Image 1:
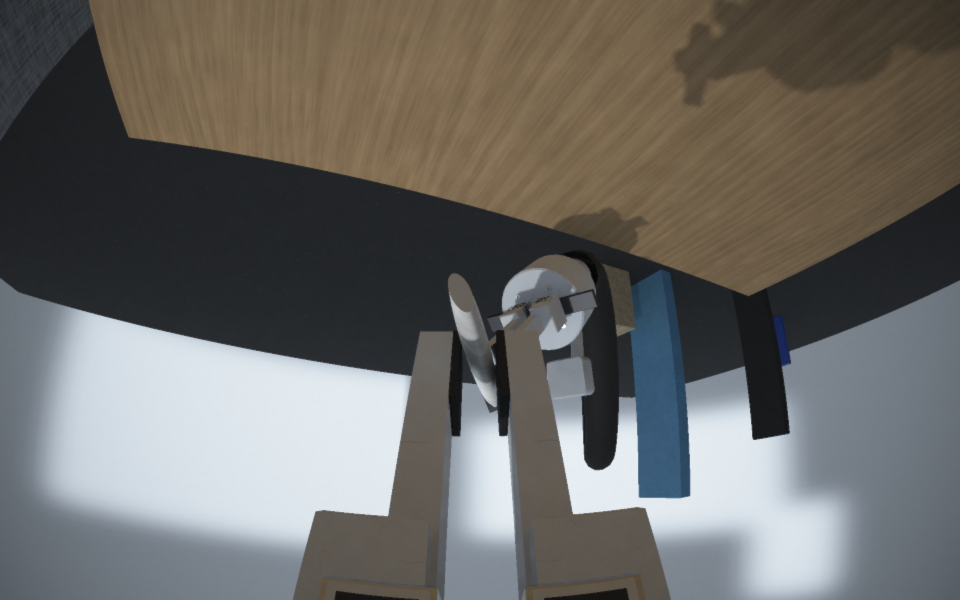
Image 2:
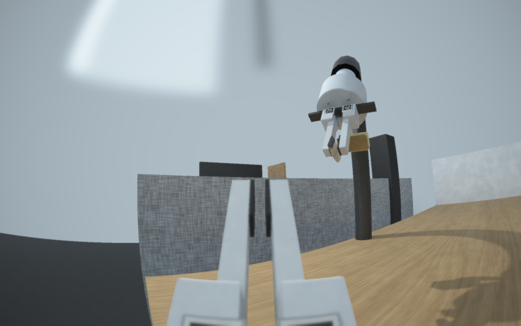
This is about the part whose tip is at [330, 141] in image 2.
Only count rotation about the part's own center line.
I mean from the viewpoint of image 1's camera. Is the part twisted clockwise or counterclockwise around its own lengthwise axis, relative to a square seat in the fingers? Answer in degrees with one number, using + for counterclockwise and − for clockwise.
20.0
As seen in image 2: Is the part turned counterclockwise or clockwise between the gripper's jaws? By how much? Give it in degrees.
20.0° clockwise
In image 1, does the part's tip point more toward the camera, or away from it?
Away
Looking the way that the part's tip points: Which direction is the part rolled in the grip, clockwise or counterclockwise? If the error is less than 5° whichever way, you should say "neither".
Counterclockwise
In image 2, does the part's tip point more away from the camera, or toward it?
Toward
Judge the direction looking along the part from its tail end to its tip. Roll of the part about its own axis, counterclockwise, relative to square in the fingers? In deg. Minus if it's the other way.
20.0
